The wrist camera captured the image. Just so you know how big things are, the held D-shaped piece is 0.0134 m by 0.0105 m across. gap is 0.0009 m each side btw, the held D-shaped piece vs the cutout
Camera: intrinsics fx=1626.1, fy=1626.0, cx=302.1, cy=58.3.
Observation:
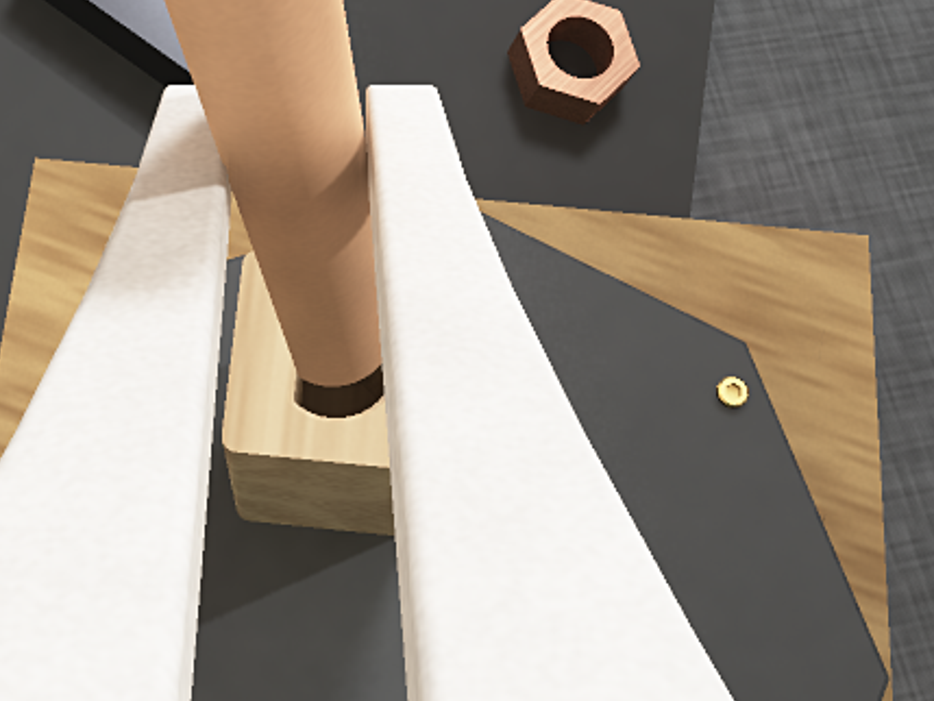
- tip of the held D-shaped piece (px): (333, 326)
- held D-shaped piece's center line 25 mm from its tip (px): (310, 240)
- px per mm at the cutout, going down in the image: 7.8
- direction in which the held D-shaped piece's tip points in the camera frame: [0.10, 0.47, 0.88]
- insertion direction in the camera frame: [0.00, 0.43, 0.90]
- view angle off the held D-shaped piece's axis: 19 deg
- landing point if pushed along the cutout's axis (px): (329, 394)
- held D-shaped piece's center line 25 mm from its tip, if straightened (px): (337, 251)

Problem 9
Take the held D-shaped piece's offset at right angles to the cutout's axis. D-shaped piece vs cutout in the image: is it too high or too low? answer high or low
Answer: low

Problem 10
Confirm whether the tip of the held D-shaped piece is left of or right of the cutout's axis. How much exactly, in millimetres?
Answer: left, 0.8 mm

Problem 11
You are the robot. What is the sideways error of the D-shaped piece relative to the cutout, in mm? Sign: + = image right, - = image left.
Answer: -0.8 mm

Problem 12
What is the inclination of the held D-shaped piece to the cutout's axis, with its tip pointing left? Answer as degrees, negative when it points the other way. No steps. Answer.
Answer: -6

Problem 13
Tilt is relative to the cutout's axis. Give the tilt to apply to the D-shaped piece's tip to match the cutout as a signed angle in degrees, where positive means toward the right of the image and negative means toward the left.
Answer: -6°

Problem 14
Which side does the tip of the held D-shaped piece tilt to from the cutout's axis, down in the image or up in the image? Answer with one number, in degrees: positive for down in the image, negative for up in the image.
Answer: +3

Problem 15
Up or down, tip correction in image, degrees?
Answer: Up 3°

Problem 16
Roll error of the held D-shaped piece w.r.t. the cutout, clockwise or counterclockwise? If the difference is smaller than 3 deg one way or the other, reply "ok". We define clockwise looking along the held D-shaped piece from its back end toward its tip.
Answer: counterclockwise

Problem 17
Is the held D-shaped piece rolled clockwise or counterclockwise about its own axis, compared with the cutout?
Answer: counterclockwise
